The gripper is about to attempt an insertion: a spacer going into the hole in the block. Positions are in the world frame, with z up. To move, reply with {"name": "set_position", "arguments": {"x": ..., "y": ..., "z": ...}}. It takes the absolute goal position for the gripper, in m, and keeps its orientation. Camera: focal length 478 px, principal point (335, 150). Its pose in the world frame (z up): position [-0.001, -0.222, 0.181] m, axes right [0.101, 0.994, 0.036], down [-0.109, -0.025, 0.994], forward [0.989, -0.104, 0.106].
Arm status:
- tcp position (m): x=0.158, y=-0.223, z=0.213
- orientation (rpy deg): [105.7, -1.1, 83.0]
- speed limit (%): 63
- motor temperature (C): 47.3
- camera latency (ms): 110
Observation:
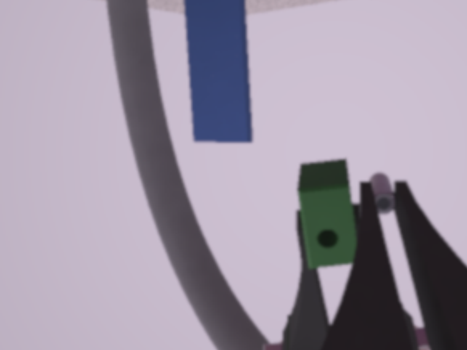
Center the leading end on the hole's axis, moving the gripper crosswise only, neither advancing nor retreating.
{"name": "set_position", "arguments": {"x": 0.161, "y": -0.243, "z": 0.236}}
